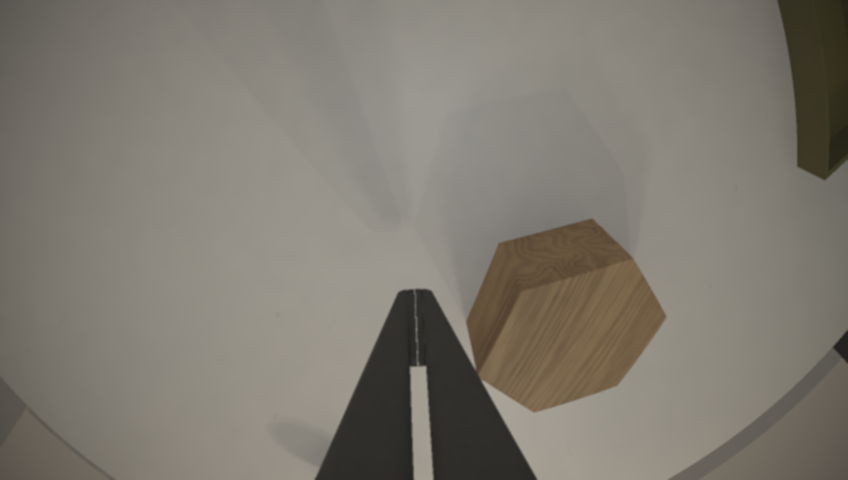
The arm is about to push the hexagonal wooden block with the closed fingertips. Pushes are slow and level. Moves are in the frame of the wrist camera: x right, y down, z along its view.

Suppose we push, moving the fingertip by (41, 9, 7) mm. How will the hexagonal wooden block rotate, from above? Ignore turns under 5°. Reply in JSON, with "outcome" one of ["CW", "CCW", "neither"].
{"outcome": "neither"}

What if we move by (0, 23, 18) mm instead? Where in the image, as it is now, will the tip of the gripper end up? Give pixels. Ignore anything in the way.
(415, 339)

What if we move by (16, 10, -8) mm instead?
(459, 322)

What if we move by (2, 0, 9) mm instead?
(421, 289)

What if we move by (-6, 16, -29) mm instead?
(392, 358)
